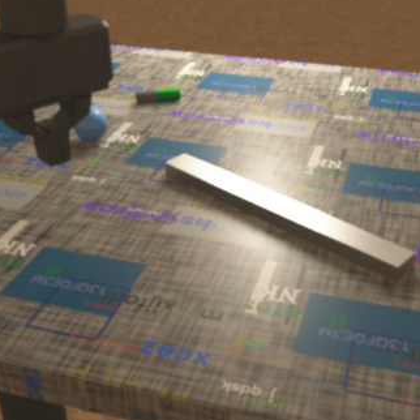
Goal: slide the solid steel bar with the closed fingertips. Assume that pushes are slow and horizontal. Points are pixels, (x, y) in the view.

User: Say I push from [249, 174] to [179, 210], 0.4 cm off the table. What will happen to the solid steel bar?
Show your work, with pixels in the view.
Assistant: In the view, it goes mostly left.
The center of mass is at [275, 209].
The push's line passes above the center of mass.
Pushing left, above the center of mass, turns it counterclockwise.
Answer: It slides, and turns counterclockwise by about 35° (seen from above).
